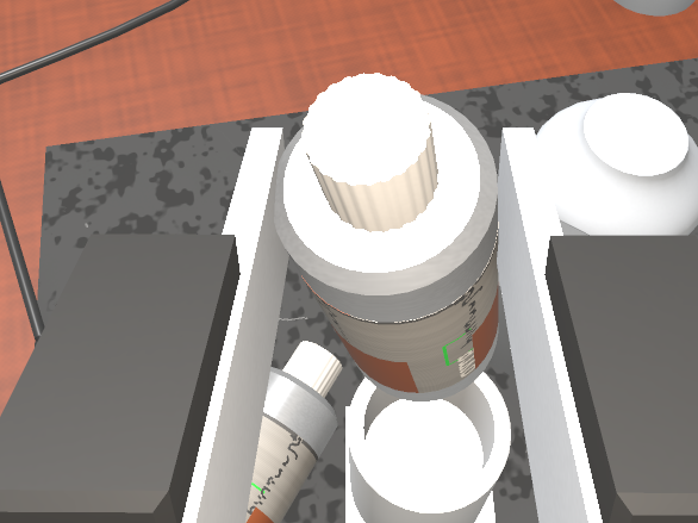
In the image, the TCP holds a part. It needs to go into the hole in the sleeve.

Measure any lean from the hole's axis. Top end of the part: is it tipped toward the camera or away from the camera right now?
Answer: toward
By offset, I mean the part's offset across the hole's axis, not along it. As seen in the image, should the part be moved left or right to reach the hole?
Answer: Right
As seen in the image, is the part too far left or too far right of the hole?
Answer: Too far left
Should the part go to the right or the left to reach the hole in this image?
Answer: The right
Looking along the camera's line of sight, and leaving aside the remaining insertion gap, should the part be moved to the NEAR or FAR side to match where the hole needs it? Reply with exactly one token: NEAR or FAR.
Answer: NEAR
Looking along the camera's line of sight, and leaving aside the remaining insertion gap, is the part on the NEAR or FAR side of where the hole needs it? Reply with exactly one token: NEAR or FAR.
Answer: FAR
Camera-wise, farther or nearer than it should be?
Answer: Farther
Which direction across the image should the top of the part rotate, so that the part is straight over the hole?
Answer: Right
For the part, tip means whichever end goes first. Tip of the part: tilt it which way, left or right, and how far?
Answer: 6.8° to the left
